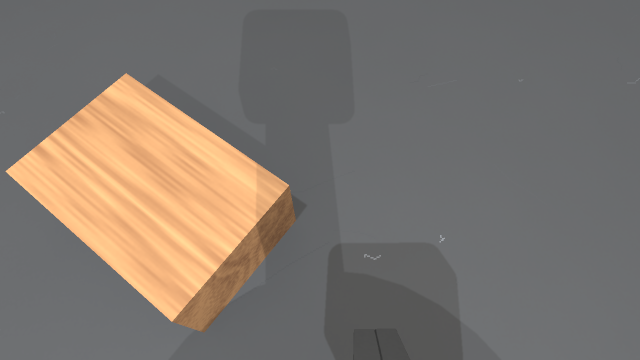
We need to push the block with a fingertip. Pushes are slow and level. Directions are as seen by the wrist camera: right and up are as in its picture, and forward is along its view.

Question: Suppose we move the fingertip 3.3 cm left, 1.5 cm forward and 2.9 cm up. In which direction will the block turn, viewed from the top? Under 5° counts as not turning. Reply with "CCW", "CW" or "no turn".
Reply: CCW
